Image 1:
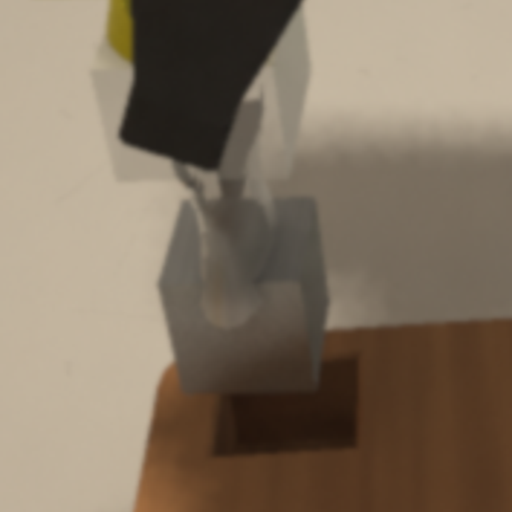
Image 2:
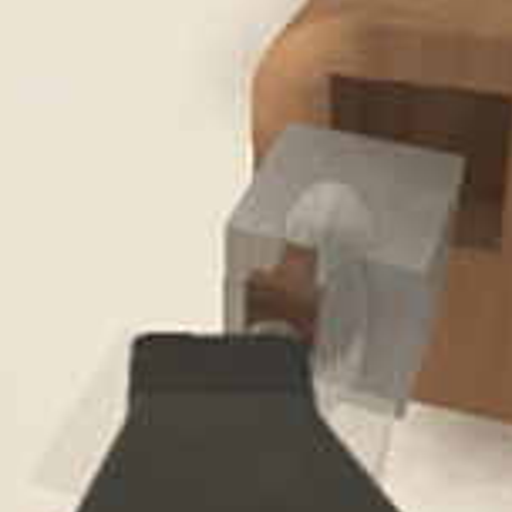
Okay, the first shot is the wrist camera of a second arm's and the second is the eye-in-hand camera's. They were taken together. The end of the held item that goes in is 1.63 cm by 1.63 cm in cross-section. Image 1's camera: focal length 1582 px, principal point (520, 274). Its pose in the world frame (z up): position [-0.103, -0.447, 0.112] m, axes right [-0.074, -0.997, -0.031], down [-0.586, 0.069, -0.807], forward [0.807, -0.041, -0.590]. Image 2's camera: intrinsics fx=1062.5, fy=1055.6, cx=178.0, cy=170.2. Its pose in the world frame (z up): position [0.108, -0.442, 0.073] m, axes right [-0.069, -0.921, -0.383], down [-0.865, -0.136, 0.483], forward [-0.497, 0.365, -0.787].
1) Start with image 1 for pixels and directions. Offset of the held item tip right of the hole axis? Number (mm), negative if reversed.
-3
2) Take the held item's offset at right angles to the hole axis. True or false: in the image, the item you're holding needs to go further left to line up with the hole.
False
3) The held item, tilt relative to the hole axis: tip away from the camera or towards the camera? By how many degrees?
away, 3 degrees
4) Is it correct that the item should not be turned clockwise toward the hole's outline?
Yes
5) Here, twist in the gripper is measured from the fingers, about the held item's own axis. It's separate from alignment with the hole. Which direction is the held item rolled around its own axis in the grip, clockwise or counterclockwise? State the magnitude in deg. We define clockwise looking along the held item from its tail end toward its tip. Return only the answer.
0 degrees
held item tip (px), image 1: (258, 350)
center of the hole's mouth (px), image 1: (287, 402)
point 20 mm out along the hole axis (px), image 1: (268, 276)
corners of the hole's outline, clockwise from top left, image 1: (223, 362), (358, 354), (356, 445), (210, 454)
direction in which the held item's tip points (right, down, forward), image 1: [0.03, 0.77, 0.63]
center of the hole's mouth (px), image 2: (414, 167)
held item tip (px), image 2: (367, 206)
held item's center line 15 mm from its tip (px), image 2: (324, 305)
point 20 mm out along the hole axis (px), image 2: (365, 278)
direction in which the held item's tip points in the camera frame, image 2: [0.38, -0.53, 0.76]
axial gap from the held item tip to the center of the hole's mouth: 9 mm
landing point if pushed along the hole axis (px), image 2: (388, 163)
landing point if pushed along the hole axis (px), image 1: (267, 403)
